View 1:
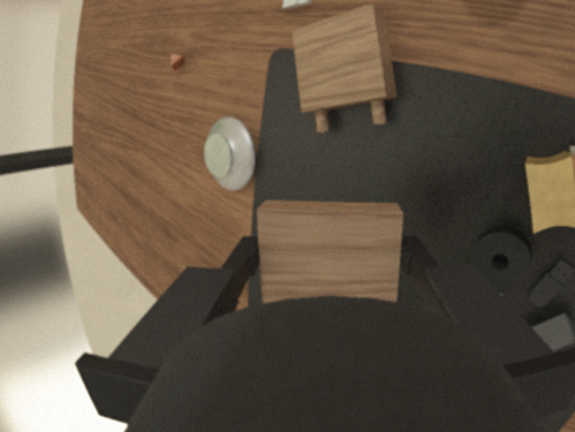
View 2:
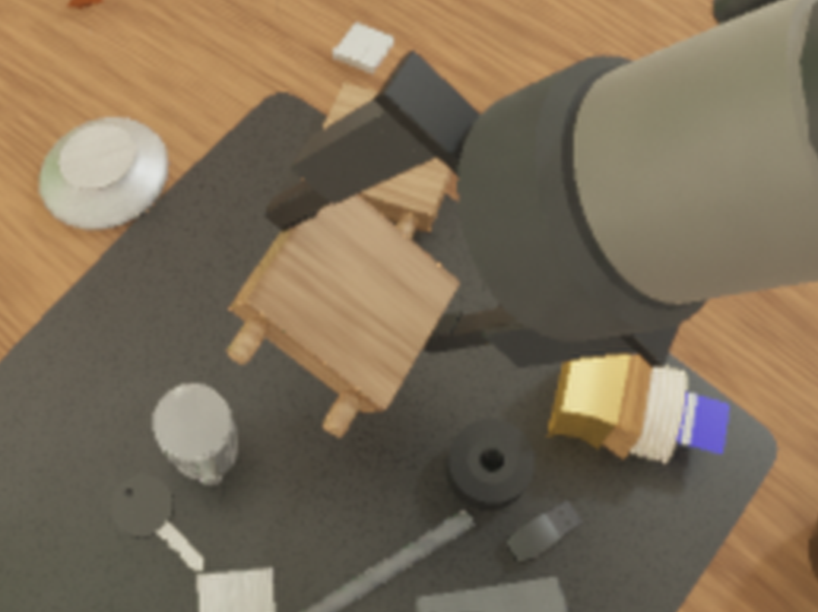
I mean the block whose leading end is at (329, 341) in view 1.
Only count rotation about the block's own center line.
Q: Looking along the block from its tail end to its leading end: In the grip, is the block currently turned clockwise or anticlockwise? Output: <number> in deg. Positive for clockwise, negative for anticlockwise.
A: 3
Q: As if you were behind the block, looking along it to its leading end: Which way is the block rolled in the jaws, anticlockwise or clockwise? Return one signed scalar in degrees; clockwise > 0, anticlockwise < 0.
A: 3
